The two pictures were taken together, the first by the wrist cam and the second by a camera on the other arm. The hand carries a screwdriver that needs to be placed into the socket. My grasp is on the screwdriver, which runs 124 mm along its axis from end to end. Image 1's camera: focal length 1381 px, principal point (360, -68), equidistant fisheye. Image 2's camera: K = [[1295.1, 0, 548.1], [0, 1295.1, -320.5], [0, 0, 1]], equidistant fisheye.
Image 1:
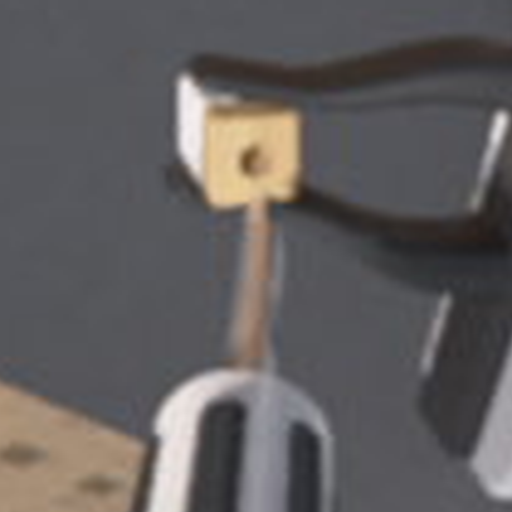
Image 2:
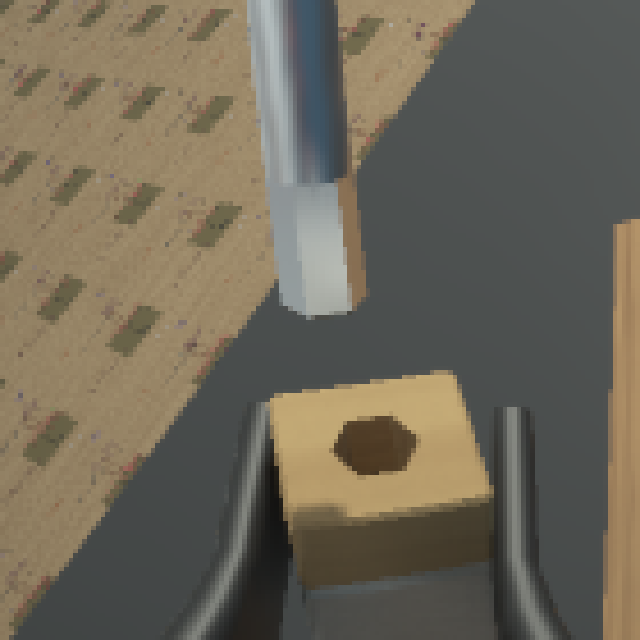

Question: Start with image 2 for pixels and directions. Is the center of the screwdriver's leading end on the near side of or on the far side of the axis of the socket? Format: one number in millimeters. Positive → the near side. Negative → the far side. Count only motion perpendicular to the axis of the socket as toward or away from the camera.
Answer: -2.0
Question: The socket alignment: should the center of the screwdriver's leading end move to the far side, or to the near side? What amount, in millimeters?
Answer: Near side, 2.0 mm
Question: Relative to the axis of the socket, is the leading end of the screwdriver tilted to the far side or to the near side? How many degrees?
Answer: Near side, 19°
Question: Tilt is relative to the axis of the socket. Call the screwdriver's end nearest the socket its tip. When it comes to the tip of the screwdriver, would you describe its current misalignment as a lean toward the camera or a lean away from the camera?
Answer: Toward
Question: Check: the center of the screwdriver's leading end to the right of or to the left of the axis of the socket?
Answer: Left
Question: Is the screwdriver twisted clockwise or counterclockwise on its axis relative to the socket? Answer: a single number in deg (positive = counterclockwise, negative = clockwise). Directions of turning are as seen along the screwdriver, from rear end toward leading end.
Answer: 2
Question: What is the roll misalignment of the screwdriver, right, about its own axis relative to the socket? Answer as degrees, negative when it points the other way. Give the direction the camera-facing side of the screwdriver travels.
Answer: 2
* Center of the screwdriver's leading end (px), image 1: (266, 209)
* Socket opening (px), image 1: (255, 161)
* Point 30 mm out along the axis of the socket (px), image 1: (314, 240)
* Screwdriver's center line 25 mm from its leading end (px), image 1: (258, 284)
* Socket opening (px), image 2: (375, 445)
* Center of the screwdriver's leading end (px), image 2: (325, 303)
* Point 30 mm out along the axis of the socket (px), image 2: (342, 131)
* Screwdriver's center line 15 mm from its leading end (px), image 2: (301, 100)
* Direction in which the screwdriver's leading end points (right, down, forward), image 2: [0.07, 1.00, -0.03]
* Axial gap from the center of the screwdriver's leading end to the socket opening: 13.6 mm
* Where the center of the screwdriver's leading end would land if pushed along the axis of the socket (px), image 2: (341, 428)
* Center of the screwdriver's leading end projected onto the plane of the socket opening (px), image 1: (242, 174)
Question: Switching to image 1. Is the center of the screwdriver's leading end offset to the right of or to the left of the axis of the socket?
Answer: Left
